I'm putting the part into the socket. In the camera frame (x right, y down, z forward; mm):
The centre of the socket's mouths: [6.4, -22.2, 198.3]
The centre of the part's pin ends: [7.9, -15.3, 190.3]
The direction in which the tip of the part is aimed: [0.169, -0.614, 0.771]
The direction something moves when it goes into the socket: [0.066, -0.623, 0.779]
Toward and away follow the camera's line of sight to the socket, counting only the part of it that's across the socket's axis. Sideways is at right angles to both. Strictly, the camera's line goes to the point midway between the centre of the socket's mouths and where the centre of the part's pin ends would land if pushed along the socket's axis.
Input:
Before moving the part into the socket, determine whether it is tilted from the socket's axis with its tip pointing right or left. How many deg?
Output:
6° right
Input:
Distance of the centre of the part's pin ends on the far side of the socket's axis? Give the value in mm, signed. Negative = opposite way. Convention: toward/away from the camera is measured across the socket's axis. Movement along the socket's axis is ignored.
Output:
0
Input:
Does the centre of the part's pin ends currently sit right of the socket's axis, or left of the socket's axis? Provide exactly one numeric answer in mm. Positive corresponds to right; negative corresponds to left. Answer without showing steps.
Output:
2
